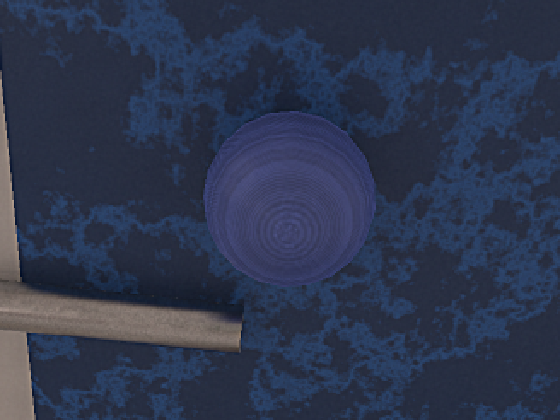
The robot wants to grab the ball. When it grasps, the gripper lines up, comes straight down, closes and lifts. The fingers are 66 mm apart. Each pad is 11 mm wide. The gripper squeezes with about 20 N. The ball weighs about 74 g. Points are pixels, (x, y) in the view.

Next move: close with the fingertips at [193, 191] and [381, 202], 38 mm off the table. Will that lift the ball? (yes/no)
yes
